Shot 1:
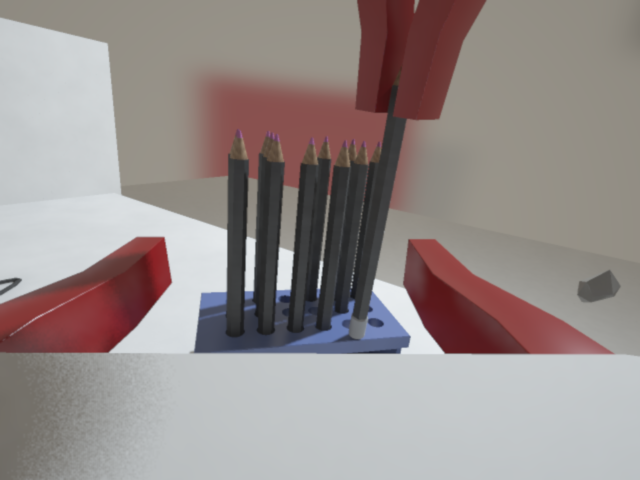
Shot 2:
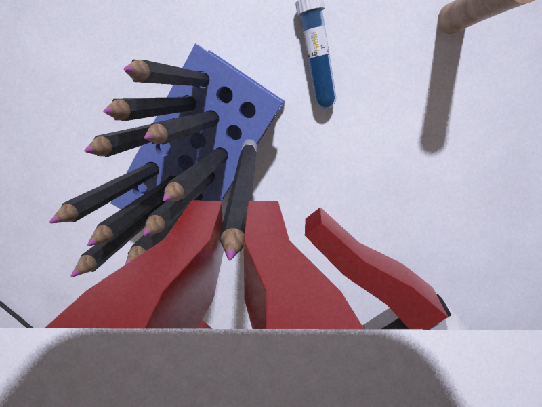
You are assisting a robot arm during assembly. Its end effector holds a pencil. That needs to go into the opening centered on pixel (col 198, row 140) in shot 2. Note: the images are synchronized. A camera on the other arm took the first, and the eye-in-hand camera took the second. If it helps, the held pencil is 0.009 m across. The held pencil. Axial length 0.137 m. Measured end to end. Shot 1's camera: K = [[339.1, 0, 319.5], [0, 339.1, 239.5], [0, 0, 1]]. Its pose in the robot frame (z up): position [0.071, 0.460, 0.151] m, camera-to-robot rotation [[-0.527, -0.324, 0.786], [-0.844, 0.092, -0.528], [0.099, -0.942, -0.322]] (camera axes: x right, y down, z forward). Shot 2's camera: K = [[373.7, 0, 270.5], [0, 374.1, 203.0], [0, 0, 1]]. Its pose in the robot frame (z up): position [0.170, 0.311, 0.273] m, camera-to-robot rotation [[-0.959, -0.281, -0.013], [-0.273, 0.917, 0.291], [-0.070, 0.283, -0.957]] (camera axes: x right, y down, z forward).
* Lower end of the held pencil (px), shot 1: (356, 334)
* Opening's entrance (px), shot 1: (316, 311)
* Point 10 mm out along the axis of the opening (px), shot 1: (317, 296)
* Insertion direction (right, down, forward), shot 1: [-0.10, 0.94, 0.32]
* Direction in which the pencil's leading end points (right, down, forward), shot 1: [-0.10, 0.89, 0.44]
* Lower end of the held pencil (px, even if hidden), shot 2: (249, 146)
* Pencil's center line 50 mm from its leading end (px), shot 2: (245, 169)
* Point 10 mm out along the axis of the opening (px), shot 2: (193, 143)
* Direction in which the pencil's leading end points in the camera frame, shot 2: [-0.01, -0.37, 0.93]
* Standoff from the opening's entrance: 1.6 mm
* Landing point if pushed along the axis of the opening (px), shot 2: (249, 145)
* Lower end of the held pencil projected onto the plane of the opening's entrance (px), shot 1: (355, 337)
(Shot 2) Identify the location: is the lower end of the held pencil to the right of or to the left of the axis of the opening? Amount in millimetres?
Right, 32.5 mm
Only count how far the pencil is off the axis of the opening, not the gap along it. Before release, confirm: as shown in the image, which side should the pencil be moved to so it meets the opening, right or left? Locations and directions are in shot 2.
Left
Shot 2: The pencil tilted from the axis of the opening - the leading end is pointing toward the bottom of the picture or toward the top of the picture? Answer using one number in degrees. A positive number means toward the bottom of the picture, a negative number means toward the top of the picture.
-5
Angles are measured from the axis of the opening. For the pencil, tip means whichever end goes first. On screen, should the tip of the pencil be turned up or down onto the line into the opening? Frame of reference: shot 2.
down
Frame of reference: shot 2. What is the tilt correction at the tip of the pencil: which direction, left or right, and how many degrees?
Right, 5°
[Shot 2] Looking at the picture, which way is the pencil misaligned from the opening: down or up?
Down
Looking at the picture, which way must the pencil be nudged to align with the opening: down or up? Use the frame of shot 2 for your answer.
Up
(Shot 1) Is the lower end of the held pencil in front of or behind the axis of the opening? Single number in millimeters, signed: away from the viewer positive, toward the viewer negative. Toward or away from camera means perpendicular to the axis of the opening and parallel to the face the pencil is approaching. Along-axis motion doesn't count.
-21.2
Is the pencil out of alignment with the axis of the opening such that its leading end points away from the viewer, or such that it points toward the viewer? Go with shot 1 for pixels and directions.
Away
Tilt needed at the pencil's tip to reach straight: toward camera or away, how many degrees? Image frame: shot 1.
Toward, 7°
